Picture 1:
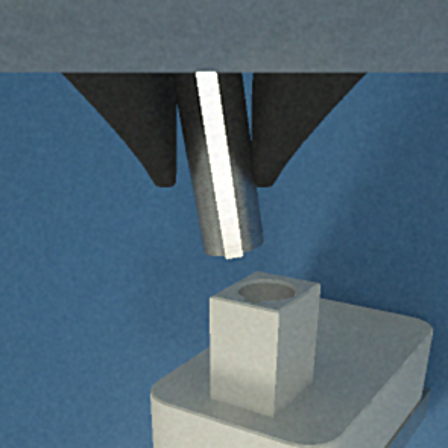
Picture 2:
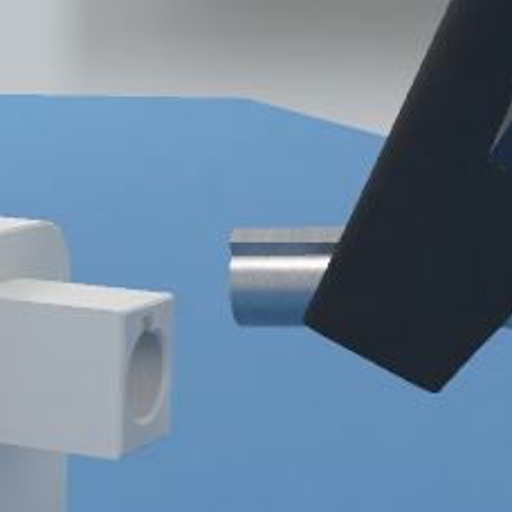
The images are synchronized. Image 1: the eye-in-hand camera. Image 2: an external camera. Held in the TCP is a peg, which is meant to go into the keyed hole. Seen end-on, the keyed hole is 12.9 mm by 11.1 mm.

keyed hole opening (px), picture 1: x=266, y=289
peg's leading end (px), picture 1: x=233, y=245
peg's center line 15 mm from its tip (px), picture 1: x=219, y=155
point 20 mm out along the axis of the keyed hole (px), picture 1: x=271, y=183
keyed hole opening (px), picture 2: x=148, y=375
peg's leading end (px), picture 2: x=240, y=281
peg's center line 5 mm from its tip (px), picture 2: x=281, y=281
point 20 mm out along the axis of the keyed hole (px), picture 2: x=299, y=394
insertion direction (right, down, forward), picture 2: [-0.90, -0.13, 0.41]
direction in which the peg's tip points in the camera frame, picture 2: [-0.96, -0.02, 0.29]
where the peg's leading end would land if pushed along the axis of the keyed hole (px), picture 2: x=152, y=272
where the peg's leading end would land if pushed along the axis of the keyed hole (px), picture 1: x=232, y=309
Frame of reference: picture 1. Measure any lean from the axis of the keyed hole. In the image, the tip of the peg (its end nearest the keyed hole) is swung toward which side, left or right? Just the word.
right
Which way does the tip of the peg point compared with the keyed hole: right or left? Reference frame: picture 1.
Right
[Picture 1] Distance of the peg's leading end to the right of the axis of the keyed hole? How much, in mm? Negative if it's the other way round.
-6.4
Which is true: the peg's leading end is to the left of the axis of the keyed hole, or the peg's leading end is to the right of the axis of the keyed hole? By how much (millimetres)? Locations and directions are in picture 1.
6.4 mm left
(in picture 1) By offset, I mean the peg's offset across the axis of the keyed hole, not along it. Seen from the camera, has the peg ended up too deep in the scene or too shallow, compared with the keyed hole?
Too shallow
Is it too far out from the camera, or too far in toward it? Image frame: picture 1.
Too far in toward the camera, 11.1 mm.
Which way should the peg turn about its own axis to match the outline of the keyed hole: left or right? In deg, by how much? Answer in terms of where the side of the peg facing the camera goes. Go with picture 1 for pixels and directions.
32 degrees left
